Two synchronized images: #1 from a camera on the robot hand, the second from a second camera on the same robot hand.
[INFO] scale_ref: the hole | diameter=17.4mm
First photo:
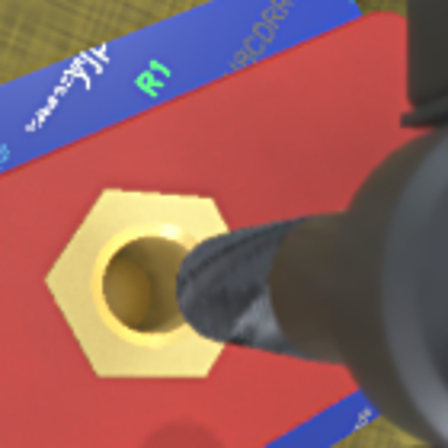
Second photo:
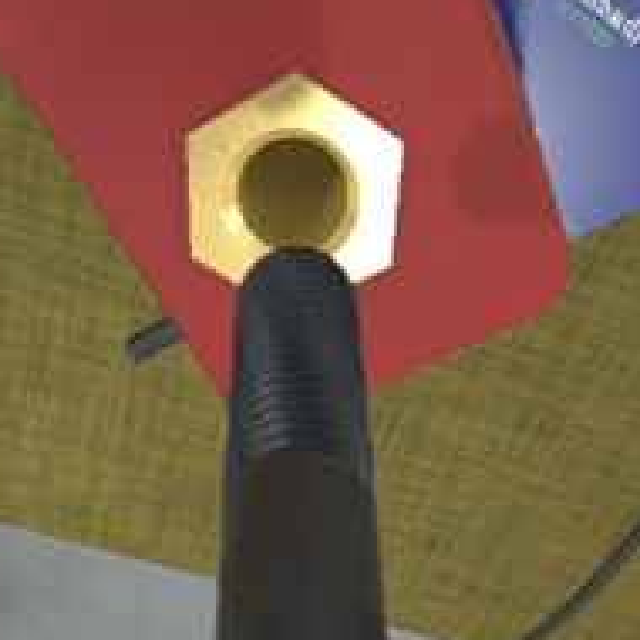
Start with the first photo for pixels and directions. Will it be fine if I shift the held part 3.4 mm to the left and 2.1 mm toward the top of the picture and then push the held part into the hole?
No. Tilt the held part's rear end 2 degrees toward the top of the picture, pivoting on its leading end. Then make that move, and guide it straight in.
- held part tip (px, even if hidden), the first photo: (229, 287)
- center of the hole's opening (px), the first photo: (156, 284)
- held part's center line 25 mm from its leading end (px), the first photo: (284, 287)
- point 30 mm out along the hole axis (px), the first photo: (194, 275)
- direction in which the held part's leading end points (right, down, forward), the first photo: [-0.43, 0.00, 0.90]
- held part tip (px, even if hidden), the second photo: (296, 303)
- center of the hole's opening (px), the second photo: (291, 202)
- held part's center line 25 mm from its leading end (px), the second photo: (298, 413)
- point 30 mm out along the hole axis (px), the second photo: (282, 300)
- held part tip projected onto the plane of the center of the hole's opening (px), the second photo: (305, 179)
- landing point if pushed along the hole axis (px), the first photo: (175, 297)
